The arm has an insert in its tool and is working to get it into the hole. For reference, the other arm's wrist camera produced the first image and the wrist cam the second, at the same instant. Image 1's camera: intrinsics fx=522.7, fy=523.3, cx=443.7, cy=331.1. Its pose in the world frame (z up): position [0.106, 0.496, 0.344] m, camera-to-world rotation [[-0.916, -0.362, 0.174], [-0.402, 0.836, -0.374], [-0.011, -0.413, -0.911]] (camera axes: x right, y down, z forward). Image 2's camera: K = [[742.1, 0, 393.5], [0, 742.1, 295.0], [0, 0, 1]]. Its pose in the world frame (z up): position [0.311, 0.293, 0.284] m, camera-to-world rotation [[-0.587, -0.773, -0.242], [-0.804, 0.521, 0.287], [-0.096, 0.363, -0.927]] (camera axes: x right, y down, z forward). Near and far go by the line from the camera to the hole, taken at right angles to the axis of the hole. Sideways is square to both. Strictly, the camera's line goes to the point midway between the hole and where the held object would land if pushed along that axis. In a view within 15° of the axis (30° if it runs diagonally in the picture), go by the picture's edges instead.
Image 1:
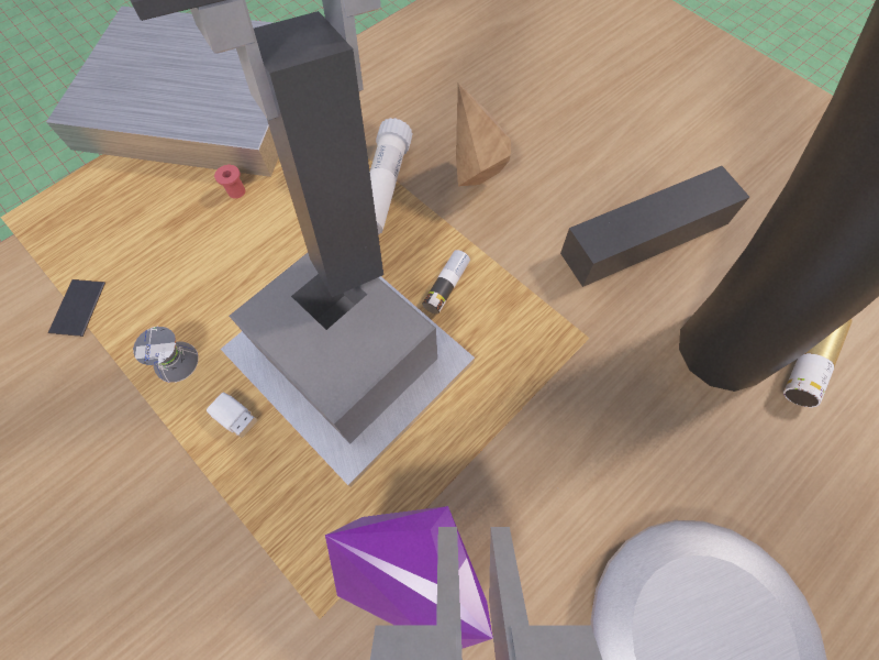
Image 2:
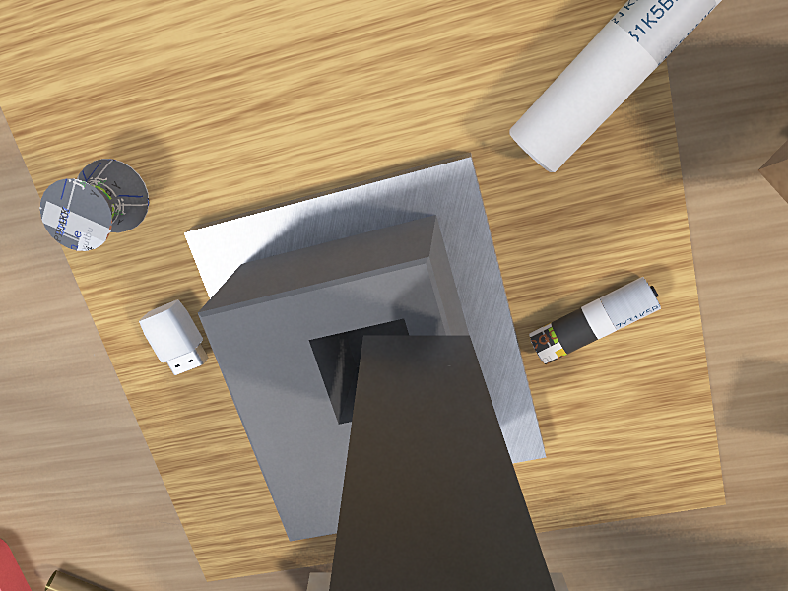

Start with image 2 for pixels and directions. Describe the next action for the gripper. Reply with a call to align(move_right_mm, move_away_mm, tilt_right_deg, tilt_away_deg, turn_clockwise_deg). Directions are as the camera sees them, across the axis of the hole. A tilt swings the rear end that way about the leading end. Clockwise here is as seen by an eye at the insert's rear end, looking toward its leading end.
align(-15.5, 6.7, -4, 8, -16)
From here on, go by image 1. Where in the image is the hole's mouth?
[329, 295]
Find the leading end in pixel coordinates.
[346, 267]
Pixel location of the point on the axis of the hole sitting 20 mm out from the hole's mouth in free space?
[321, 278]
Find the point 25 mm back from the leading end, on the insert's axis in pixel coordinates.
[340, 237]
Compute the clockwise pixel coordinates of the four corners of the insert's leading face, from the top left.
[310, 259], [359, 239], [383, 275], [332, 297]
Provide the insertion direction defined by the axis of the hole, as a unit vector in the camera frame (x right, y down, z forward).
[0.01, 0.41, 0.91]
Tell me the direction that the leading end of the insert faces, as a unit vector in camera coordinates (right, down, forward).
[-0.01, 0.55, 0.83]
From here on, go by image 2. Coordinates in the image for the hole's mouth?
[370, 373]
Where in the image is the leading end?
[416, 385]
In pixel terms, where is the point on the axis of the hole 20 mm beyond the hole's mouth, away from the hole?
[362, 402]
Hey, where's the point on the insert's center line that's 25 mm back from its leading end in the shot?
[418, 417]
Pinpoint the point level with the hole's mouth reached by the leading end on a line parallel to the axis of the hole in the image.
[419, 365]
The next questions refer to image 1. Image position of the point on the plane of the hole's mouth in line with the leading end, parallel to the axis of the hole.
[350, 278]
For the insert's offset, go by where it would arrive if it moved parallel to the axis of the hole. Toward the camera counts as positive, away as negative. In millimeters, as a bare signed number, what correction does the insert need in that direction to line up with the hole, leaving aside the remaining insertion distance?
5.8
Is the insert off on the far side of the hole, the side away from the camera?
Yes
